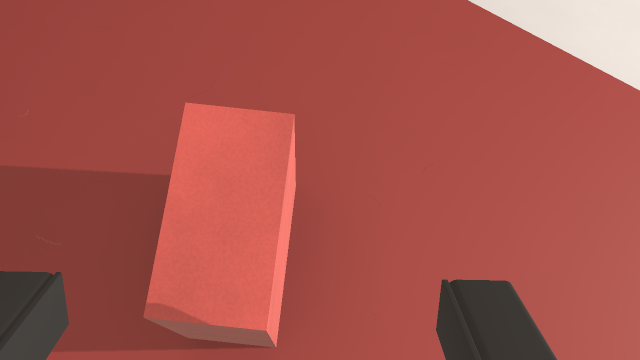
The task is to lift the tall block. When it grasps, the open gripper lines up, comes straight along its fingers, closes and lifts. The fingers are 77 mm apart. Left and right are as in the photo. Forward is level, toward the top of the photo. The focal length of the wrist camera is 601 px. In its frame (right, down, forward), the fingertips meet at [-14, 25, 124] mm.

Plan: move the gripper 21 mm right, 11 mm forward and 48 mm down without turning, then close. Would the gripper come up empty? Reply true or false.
true

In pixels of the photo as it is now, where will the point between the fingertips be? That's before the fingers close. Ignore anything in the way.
[338, 285]

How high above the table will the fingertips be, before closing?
39 mm
